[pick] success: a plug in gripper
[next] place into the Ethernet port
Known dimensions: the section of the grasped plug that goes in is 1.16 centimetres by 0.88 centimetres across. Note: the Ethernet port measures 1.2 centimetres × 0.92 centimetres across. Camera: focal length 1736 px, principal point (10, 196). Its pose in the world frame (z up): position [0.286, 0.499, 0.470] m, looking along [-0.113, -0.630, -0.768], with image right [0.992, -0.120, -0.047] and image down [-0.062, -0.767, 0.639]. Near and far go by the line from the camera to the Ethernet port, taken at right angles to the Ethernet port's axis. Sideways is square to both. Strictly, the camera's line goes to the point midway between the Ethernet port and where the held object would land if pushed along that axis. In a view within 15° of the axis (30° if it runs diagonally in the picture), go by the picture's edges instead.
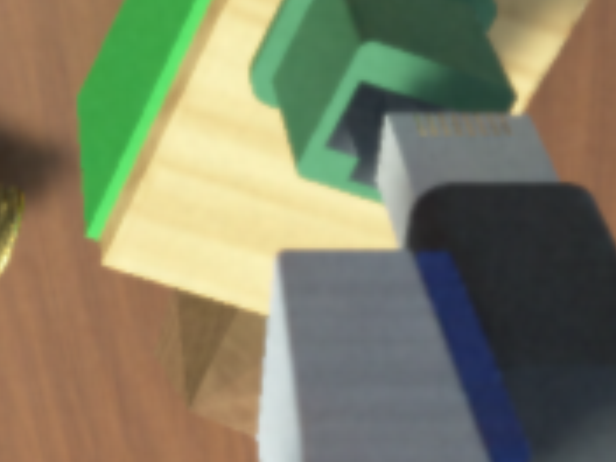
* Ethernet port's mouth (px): (405, 135)
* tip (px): (450, 145)
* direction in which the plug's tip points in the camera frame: [0.00, -0.56, 0.83]
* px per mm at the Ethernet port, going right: 12.1
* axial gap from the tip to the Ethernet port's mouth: 2.9 mm
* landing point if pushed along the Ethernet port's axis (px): (443, 128)
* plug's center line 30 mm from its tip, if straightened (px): (545, 368)
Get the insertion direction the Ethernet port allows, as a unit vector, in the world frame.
[-0.06, -0.12, -0.99]
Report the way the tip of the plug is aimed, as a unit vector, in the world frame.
[-0.06, -0.09, -0.99]
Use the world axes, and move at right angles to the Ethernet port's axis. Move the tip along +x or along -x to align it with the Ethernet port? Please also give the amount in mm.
-x, 3.2 mm
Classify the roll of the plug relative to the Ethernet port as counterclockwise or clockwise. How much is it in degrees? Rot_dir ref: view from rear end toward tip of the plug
counterclockwise, 20 degrees
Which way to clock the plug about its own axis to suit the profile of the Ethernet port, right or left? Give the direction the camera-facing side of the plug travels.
right
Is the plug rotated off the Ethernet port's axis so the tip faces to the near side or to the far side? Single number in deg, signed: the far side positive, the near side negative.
-2
